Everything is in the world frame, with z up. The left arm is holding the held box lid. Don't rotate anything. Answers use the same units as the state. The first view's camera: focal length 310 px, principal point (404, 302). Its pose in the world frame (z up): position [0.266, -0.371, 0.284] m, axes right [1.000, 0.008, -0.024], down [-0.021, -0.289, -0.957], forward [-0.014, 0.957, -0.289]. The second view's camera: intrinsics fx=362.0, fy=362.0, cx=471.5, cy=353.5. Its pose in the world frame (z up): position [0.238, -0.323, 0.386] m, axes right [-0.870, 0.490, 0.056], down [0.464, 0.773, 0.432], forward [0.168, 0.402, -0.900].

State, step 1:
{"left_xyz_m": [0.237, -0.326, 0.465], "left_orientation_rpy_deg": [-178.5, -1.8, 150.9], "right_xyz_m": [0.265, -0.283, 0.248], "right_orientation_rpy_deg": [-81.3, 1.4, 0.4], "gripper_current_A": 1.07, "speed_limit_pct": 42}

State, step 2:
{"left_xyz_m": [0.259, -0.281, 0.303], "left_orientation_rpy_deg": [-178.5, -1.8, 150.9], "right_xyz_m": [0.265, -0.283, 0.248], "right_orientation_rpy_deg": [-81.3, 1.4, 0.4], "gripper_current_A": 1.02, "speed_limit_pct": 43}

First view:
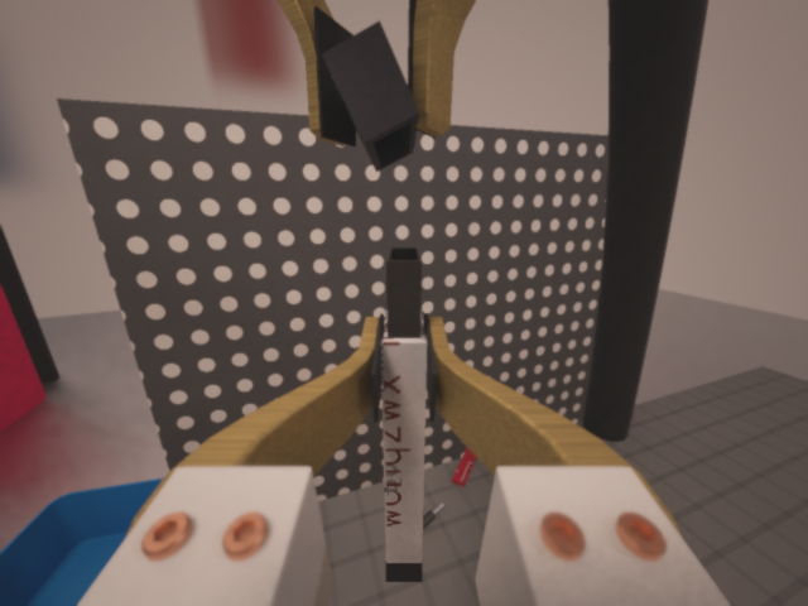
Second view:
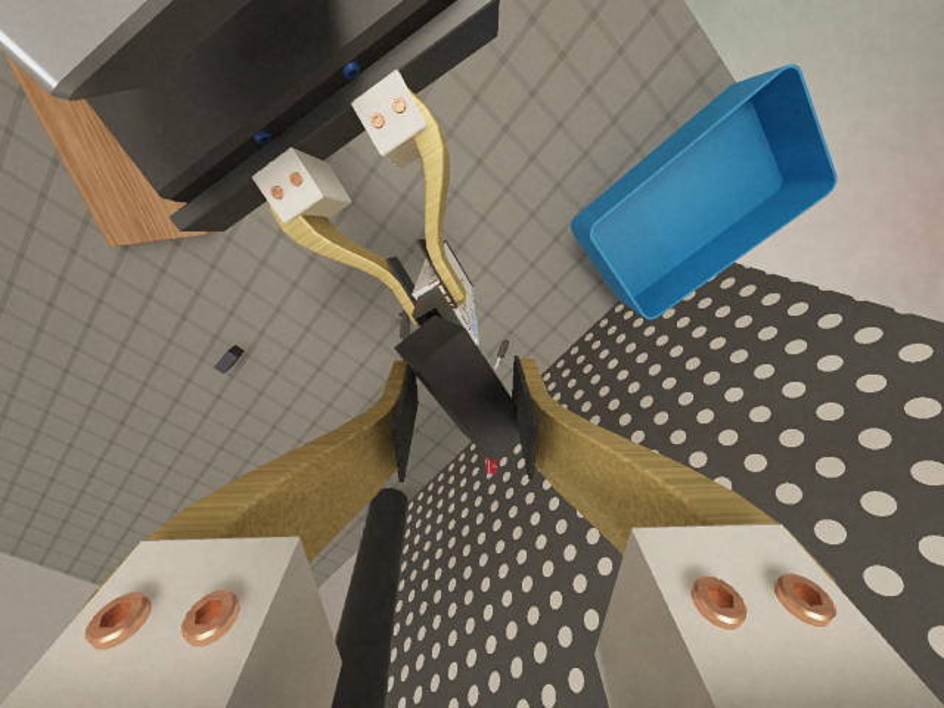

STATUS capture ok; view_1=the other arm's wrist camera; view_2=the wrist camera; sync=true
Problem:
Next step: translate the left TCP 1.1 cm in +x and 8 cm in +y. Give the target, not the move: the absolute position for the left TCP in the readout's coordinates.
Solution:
[0.270, -0.201, 0.303]
